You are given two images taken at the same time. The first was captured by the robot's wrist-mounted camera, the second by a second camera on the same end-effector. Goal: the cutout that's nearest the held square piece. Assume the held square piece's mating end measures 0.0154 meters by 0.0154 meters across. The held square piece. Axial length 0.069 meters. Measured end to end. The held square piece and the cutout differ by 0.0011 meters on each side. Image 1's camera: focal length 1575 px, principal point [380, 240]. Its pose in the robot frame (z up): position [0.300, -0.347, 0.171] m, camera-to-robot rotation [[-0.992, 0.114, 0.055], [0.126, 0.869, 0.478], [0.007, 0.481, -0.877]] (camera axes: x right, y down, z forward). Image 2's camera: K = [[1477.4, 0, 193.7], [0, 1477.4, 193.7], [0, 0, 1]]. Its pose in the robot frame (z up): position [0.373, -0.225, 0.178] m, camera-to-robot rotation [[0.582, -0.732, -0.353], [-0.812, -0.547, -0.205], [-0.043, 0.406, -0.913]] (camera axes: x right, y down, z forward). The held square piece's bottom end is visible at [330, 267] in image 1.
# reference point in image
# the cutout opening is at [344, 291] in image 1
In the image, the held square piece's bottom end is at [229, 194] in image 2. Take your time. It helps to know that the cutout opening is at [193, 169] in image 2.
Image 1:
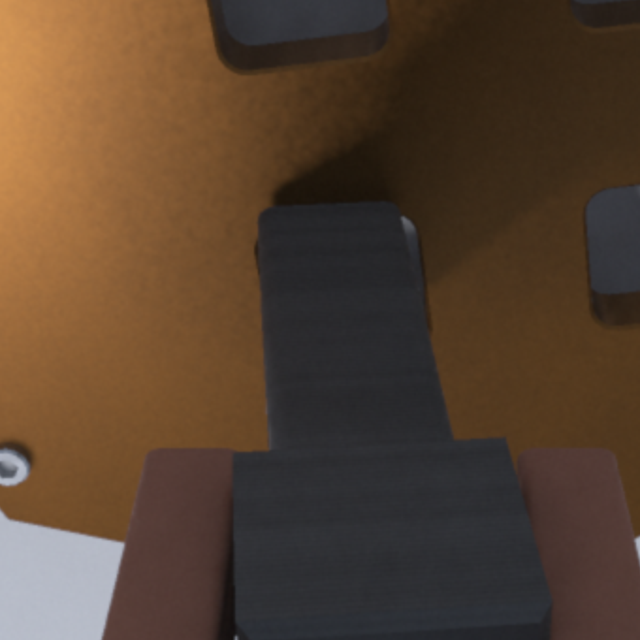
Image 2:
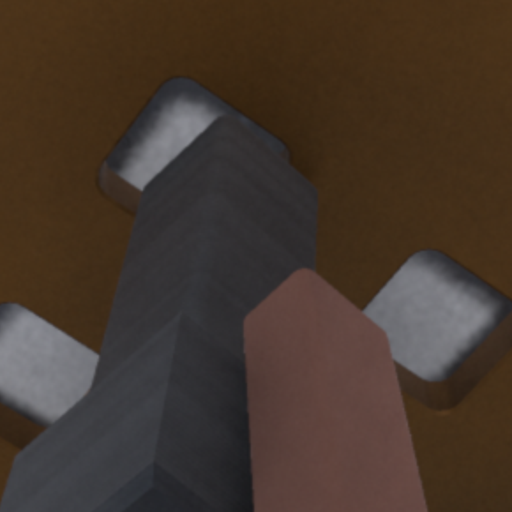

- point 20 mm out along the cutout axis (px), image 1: [342, 392]
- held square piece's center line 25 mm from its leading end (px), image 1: [348, 394]
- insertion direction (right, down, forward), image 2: [0.04, -0.41, 0.91]
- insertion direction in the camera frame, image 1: [-0.01, -0.48, 0.88]

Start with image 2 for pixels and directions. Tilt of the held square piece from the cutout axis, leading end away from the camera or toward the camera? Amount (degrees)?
4 deg toward

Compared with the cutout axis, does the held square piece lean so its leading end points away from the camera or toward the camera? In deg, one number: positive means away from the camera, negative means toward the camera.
-4
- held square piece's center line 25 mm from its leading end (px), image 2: [211, 312]
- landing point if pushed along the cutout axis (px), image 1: [330, 256]
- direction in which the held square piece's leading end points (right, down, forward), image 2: [0.09, -0.47, 0.88]

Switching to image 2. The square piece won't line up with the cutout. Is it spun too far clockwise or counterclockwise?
It's spun 7° too far clockwise.

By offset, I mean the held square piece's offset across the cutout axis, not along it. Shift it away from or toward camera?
Toward

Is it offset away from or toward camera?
Away

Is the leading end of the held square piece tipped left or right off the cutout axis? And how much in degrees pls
3 deg right
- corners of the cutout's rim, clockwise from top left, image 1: [254, 231], [413, 213], [431, 348], [279, 365]
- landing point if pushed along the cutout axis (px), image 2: [229, 186]
